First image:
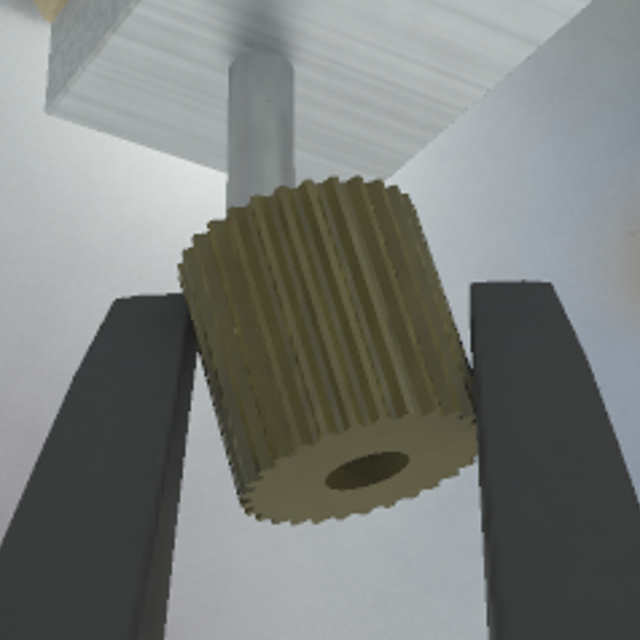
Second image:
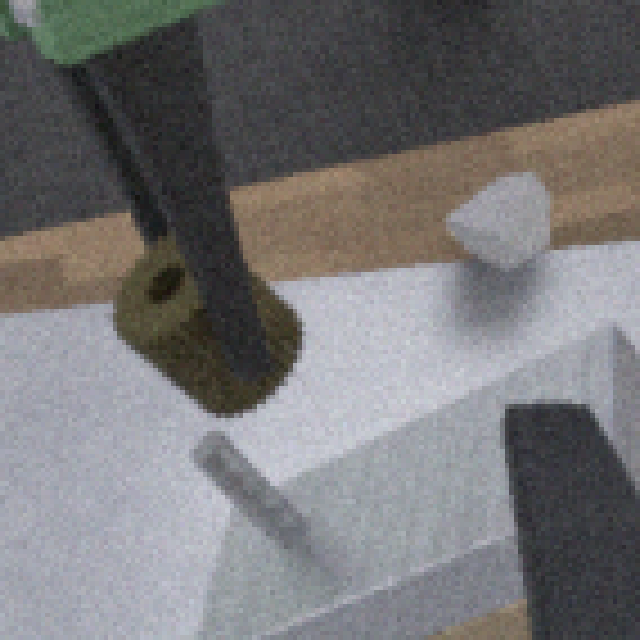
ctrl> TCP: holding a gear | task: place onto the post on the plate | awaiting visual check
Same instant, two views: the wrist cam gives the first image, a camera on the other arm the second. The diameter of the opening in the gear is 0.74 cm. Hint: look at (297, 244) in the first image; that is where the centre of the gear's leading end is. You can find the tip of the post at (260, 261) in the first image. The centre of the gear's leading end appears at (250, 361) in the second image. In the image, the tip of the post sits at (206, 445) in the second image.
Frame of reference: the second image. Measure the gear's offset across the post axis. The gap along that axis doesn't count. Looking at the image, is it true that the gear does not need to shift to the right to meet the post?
Yes

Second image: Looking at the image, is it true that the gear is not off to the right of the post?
No

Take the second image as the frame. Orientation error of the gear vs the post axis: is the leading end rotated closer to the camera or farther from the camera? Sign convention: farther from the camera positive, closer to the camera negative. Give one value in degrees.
15

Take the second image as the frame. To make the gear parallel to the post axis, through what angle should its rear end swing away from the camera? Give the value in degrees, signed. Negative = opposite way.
15

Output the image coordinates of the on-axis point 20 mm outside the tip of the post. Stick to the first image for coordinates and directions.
(259, 444)

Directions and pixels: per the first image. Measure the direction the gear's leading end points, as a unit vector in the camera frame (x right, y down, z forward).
[-0.26, -0.87, 0.41]

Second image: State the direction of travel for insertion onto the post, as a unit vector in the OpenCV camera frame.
[0.64, 0.64, 0.42]

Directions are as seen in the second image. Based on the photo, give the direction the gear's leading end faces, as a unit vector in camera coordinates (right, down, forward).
[0.61, 0.48, 0.63]

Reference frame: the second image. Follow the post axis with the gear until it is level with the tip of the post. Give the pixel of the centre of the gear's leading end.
(278, 391)

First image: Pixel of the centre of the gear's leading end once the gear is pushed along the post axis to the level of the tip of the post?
(296, 174)

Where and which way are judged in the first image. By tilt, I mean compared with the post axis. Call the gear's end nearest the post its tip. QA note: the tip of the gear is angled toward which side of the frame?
Left

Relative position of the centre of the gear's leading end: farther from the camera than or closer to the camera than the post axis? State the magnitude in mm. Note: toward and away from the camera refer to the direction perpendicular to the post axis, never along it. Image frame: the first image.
Closer, 15 mm

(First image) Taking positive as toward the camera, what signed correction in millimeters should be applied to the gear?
-15 mm
